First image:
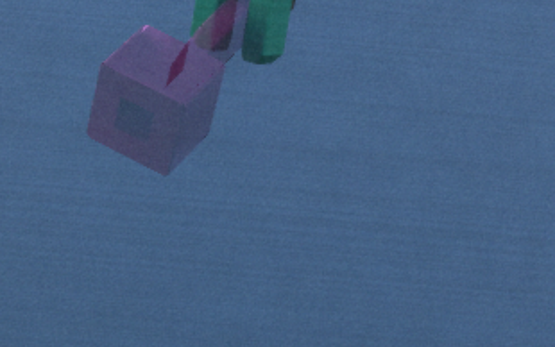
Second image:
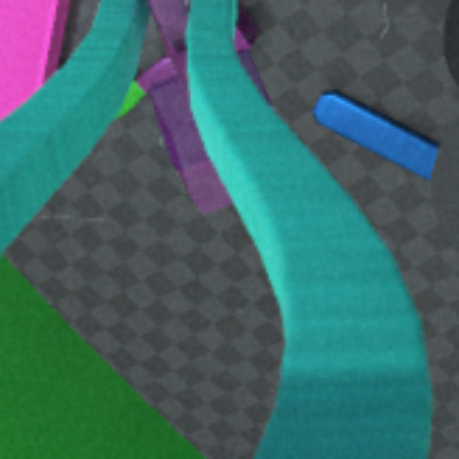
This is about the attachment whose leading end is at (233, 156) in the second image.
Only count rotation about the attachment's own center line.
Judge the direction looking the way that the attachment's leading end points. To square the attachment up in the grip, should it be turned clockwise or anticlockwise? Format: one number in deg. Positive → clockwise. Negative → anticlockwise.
19
